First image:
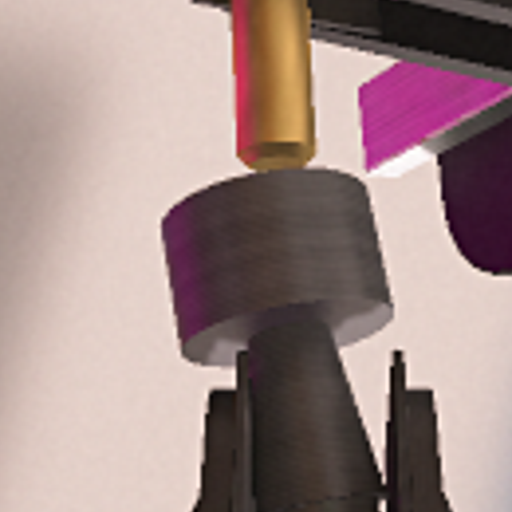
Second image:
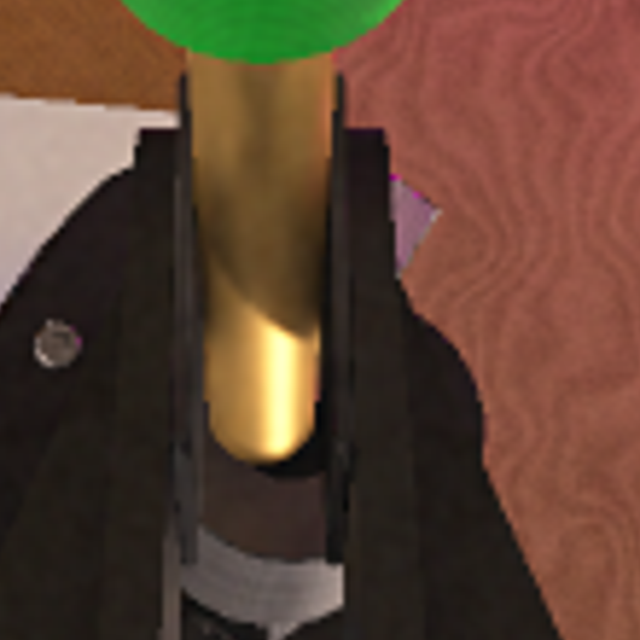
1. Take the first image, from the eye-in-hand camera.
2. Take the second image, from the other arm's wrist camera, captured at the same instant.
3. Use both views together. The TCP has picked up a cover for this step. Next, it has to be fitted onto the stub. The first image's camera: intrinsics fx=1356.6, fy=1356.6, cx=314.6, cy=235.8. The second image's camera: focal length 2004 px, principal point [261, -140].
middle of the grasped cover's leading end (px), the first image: [264, 209]
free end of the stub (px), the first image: [277, 165]
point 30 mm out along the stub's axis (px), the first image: [295, 497]
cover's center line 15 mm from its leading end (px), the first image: [294, 365]
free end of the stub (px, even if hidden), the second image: [261, 416]
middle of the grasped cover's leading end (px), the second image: [288, 427]
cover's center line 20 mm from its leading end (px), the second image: [256, 537]
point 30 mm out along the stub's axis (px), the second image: [261, 548]
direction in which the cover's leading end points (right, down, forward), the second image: [0.12, -0.65, -0.75]
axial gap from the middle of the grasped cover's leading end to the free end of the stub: 3.7 mm
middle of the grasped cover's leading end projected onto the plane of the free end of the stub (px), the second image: [288, 408]
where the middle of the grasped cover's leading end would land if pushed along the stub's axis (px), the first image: [262, 171]
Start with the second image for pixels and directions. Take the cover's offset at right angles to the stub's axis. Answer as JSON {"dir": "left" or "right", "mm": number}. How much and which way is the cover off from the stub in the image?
{"dir": "right", "mm": 1.9}
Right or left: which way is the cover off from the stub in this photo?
It's off to the right.
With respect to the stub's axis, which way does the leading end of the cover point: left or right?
right
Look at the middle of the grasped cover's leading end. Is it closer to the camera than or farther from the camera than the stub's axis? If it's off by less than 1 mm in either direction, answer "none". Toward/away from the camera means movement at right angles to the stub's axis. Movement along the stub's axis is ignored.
none
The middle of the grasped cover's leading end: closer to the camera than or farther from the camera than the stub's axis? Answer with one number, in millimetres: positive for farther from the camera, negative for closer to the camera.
+0.6
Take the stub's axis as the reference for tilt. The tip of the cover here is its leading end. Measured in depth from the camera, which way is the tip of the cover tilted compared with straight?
Away from the camera
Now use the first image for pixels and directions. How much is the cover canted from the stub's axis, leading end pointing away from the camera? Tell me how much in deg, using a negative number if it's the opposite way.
+3
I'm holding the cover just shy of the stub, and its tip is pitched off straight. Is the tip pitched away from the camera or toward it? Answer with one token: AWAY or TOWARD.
AWAY
